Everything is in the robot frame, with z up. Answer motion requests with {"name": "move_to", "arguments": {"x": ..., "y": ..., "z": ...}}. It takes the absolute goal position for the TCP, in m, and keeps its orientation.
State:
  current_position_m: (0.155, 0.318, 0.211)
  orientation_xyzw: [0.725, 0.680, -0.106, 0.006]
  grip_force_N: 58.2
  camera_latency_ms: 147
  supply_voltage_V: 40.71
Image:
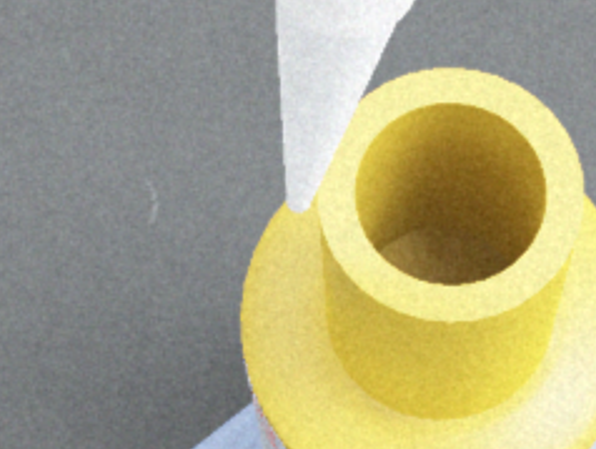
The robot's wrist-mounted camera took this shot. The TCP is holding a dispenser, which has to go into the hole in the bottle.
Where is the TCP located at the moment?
(0.155, 0.318, 0.211)
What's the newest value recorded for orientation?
[0.725, 0.680, -0.106, 0.006]
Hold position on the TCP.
{"name": "move_to", "arguments": {"x": 0.155, "y": 0.318, "z": 0.211}}
